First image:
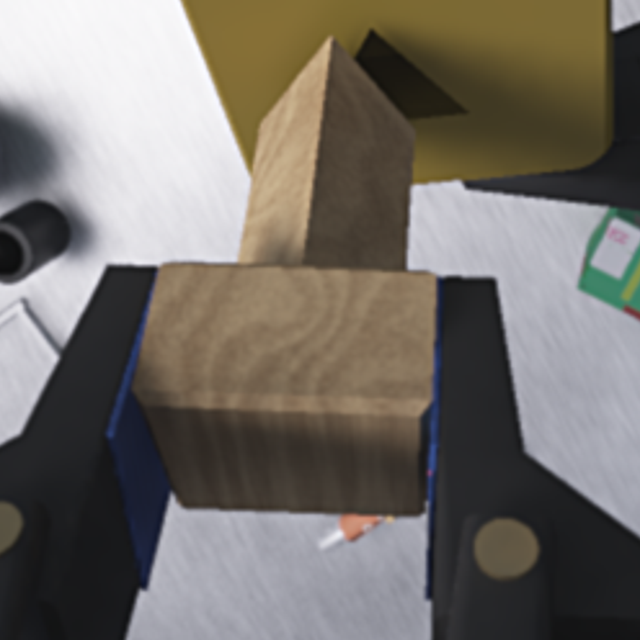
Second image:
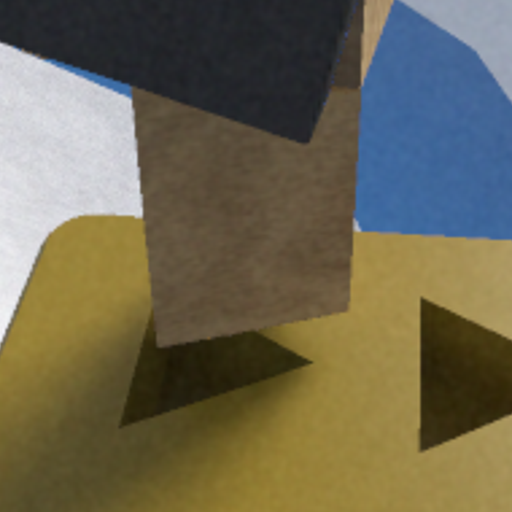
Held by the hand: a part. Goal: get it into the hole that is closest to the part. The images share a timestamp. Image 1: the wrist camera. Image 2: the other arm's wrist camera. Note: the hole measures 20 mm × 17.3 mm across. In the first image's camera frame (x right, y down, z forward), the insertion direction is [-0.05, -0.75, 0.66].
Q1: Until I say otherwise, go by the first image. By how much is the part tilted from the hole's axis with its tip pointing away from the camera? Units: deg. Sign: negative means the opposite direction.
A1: -1

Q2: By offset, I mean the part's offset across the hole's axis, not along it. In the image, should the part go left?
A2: No

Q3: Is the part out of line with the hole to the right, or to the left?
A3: left

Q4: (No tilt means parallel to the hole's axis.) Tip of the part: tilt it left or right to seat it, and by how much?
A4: Left by 4°

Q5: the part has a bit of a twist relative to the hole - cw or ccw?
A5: cw

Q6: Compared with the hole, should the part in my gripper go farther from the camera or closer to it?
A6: It should go farther from the camera.

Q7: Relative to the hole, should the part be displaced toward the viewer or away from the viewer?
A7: Away from the viewer
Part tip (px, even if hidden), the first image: [336, 92]
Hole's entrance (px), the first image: [385, 92]
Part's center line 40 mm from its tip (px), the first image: [299, 404]
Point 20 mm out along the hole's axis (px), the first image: [387, 226]
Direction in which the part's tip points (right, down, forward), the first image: [0.03, -0.75, 0.66]
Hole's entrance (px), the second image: [197, 353]
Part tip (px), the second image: [241, 300]
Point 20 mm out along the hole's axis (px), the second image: [181, 197]
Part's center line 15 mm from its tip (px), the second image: [237, 176]
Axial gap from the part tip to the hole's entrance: 2.5 mm
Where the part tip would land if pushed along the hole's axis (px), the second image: [242, 317]
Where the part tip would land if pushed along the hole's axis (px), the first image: [337, 77]
